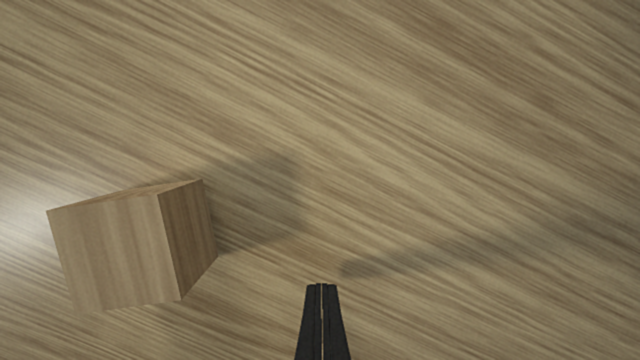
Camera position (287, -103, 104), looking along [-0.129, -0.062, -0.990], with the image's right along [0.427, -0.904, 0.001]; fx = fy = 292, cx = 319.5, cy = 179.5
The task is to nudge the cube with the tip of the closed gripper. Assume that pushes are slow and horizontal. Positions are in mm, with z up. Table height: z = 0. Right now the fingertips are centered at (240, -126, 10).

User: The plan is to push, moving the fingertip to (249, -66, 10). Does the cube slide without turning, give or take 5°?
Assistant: No.
